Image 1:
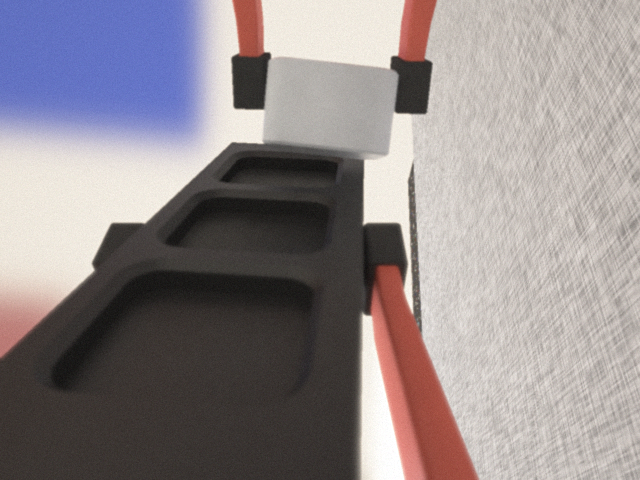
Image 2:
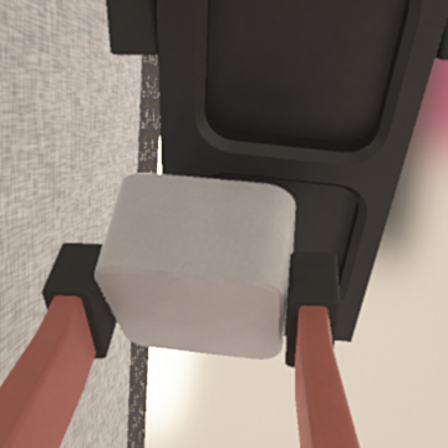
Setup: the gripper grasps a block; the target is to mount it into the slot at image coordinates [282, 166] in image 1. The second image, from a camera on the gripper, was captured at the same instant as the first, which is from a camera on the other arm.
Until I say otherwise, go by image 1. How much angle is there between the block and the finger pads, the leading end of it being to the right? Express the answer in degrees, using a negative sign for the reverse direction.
-4
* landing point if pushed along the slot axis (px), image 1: (323, 178)
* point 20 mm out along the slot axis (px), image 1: (281, 110)
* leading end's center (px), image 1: (324, 152)
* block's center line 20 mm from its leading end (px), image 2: (198, 302)
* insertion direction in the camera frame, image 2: [0.05, -0.70, 0.71]

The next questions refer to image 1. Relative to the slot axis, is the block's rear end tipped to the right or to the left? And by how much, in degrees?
right, 5°

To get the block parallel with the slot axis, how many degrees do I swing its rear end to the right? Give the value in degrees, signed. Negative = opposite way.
-5
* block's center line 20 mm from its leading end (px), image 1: (330, 90)
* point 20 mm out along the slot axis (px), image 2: (272, 301)
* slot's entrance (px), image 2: (274, 248)
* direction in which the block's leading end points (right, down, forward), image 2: [0.12, -0.88, 0.46]
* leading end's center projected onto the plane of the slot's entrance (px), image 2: (216, 205)

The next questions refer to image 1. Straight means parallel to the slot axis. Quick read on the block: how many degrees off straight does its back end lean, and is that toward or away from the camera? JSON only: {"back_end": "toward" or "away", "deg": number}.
{"back_end": "away", "deg": 17}

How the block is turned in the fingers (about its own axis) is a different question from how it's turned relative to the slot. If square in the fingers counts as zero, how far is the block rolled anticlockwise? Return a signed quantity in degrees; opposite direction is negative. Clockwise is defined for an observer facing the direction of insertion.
1
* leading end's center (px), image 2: (212, 228)

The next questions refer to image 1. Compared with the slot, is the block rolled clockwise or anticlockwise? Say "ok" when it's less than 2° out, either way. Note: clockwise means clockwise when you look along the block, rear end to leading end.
anticlockwise

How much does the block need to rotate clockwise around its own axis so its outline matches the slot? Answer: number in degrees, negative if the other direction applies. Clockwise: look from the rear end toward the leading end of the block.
5

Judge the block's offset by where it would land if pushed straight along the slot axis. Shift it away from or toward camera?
Away
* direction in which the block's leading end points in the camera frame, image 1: [-0.10, 0.99, 0.12]
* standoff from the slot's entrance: 8.9 mm

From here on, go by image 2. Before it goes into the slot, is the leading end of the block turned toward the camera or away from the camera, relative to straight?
toward

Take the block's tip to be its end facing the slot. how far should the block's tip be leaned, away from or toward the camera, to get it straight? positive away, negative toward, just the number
+18°
